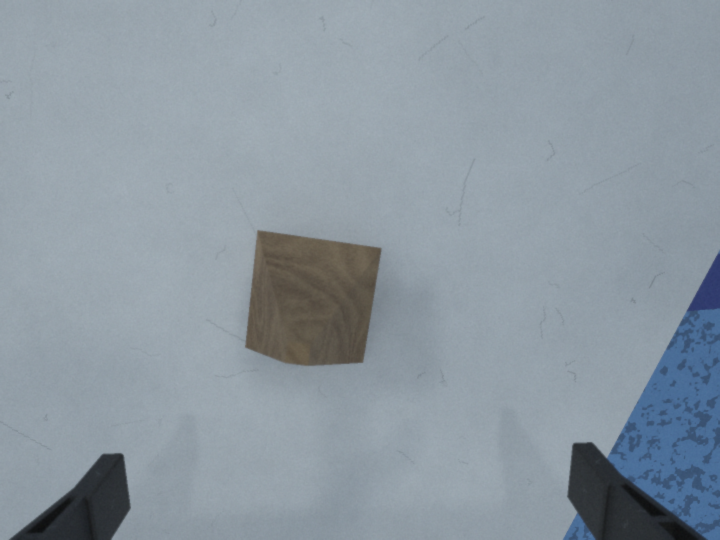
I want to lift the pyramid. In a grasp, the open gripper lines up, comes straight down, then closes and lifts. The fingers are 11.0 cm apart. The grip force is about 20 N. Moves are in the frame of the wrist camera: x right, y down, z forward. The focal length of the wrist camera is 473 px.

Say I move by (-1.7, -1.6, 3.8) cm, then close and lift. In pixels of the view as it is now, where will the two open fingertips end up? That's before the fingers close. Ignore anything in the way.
(131, 381) and (466, 374)

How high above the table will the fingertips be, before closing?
2.5 cm

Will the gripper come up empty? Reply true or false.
true
